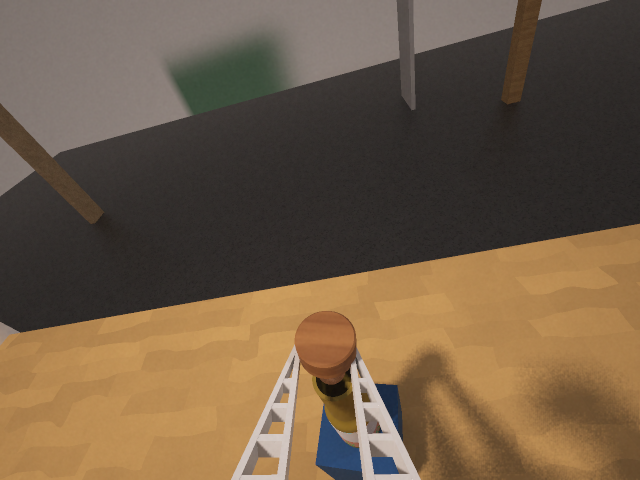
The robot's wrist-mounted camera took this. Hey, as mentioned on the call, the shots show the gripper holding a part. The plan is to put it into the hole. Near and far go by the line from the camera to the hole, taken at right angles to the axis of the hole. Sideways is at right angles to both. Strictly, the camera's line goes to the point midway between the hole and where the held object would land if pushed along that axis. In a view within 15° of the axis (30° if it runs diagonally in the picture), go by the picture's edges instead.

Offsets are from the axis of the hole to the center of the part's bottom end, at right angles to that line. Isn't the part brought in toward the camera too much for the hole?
No

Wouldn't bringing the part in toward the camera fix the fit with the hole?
Yes

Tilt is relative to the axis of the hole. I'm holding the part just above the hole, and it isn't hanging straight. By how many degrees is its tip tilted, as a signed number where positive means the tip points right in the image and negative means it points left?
-7°

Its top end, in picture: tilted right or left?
right
